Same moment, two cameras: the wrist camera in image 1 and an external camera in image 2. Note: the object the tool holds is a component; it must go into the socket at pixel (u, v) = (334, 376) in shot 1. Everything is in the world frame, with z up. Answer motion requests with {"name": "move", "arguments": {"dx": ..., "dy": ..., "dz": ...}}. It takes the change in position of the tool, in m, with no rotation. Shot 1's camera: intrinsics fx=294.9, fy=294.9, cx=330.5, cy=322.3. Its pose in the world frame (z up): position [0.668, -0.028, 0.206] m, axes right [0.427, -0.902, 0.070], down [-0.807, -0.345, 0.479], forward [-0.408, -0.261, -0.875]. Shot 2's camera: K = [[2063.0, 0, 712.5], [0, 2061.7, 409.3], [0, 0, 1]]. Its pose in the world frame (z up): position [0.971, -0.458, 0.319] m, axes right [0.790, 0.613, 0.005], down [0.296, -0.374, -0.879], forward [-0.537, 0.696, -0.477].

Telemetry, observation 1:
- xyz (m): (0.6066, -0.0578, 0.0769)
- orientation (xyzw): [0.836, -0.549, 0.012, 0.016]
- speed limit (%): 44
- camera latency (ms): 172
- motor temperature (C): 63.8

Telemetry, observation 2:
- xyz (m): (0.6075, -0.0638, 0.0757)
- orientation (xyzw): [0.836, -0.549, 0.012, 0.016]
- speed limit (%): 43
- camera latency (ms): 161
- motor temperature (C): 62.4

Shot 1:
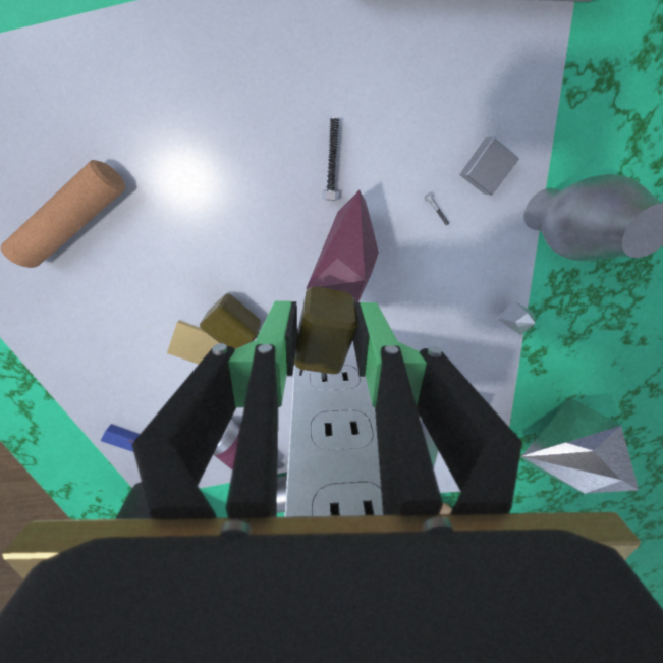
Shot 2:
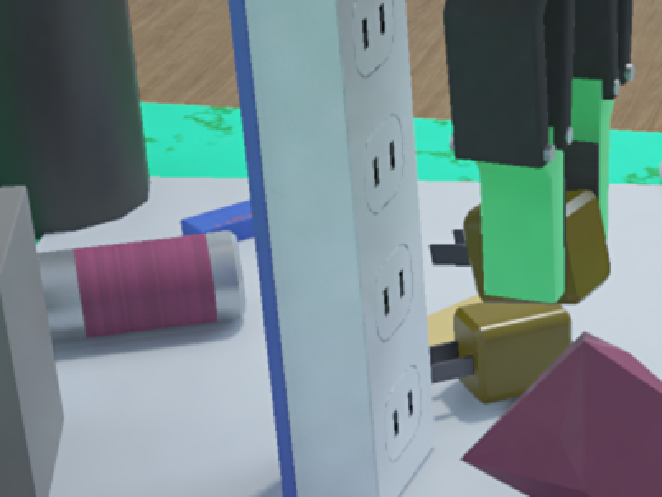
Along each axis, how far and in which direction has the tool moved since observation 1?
(0.0009, -0.0060, -0.0012)
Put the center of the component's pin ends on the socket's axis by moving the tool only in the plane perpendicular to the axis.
{"name": "move", "arguments": {"dx": 0.0058, "dy": -0.0124, "dz": -0.0095}}
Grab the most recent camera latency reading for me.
161 ms
